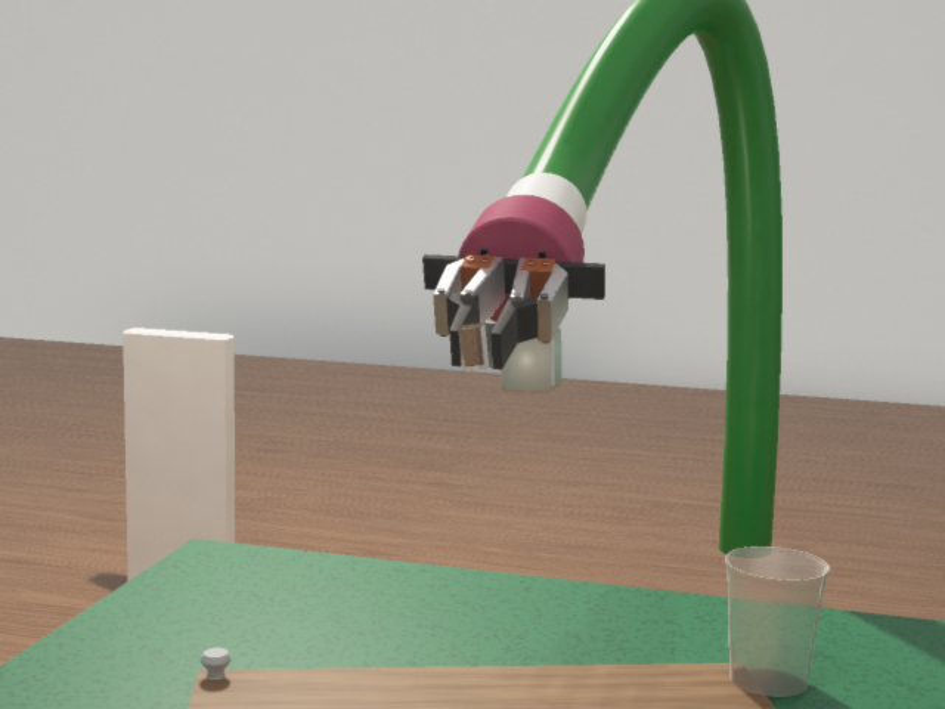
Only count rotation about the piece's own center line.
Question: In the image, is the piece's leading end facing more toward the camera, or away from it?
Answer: Toward

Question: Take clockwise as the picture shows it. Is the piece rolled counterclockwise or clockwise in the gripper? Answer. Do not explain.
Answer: Counterclockwise

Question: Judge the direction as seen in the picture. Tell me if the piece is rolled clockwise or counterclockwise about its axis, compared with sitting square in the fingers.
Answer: Counterclockwise

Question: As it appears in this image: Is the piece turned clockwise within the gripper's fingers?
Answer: No
